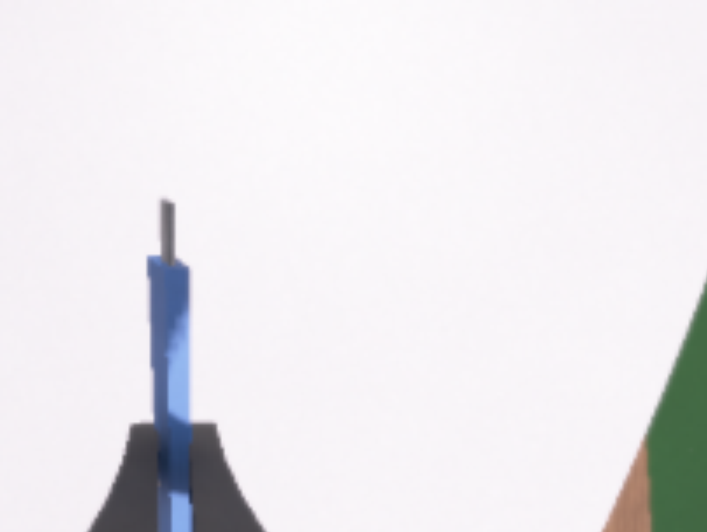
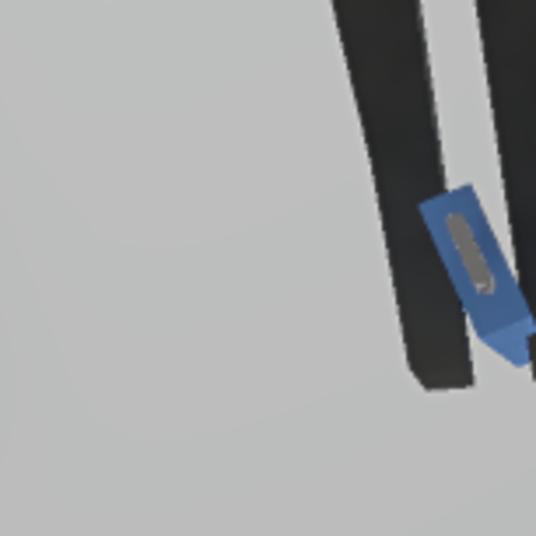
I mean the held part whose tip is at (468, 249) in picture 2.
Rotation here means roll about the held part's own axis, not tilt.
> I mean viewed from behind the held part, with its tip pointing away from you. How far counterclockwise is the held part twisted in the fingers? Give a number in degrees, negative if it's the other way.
-17
